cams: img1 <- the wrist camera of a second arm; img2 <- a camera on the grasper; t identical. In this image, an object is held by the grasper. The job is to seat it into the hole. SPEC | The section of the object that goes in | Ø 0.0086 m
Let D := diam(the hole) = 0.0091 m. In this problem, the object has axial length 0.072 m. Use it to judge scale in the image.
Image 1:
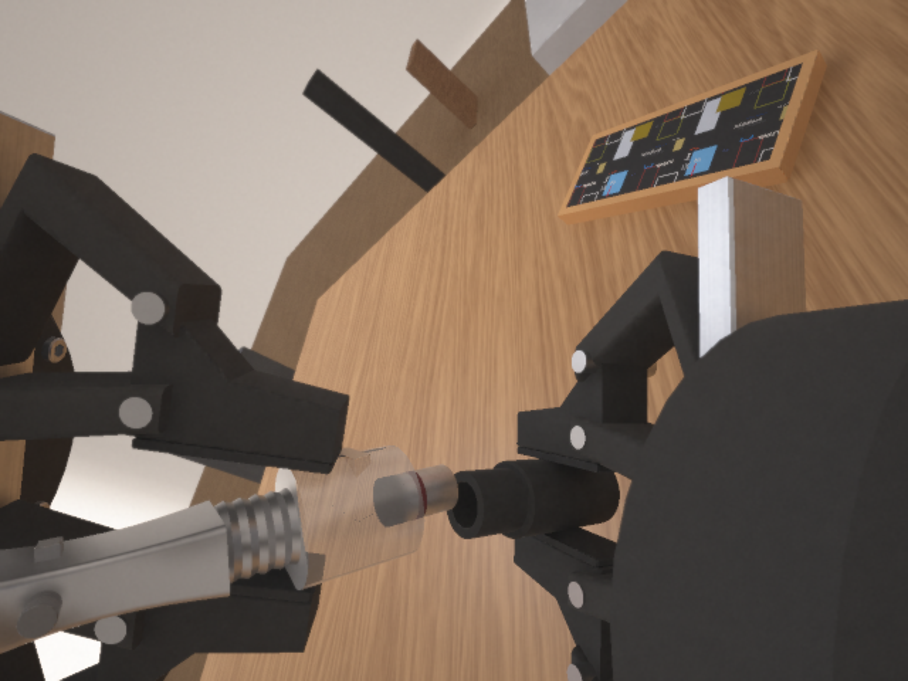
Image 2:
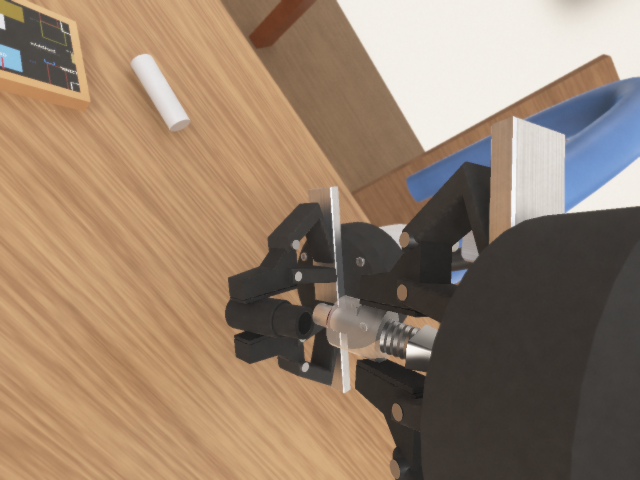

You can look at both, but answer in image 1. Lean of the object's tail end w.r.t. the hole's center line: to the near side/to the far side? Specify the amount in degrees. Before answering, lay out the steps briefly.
If it were straight, the object would be seen about 56° from end-on
It's seen about 60° from end-on
Its tail end leans 60 - 56 = 4° to the far side, so its leading end points to the near side
Final answer: 4° to the far side
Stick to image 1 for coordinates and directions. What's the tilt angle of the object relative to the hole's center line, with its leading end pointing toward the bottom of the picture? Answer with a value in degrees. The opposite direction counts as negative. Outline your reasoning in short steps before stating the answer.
Leading end at (446, 486)
50 mm back along its center line: (144, 562)
If it were straight, that would be at (146, 514)
The difference has a component of 48.6 px toward the bottom of the picture
At about 7.75 px/mm, that's 48.6 / 7.75 = 6.3 mm
Its tail end leans asin(6.3 / 50) = 7° that way, so its leading end points toward the top of the picture
Final answer: -7
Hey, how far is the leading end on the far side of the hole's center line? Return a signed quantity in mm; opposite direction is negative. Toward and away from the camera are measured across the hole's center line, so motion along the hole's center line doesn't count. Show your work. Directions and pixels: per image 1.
Image 1: leading end at (446, 486), hole at (463, 504)
Image 2: leading end at (318, 313), hole at (305, 323)
Let g be the gap along the axis, d the offset away from image 1's camera, and s the offset downward in image 1
s ≈ -3.8 mm
In image 1 it looks 2.9 mm out along the axis: 0.81 g + 0.58 d + 0.01 s = 2.9
In image 2 it looks 4.5 mm out along the axis: 0.81 g - 0.46 d + 0.37 s = 4.5
Solving: g = 5.7 mm, d = -2.9 mm
Final answer: -2.9
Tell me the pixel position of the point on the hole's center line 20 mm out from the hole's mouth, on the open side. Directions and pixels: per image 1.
(374, 515)
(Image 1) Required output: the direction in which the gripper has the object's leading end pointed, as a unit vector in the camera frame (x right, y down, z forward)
[0.83, -0.05, 0.55]
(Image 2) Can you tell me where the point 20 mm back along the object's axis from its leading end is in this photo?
(362, 327)
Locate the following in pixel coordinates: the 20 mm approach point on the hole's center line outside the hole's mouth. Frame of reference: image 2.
(347, 330)
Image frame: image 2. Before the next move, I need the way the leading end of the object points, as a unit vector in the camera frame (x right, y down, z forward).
[-0.81, -0.14, 0.57]
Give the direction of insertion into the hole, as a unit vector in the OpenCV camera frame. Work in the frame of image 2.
[-0.82, -0.01, 0.57]
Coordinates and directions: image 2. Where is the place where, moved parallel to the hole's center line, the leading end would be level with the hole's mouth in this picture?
(307, 311)
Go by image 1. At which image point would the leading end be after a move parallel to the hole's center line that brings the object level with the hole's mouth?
(469, 484)
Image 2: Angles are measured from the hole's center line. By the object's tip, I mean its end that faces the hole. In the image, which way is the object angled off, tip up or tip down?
Tip up
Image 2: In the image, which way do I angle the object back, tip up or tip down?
Tip down
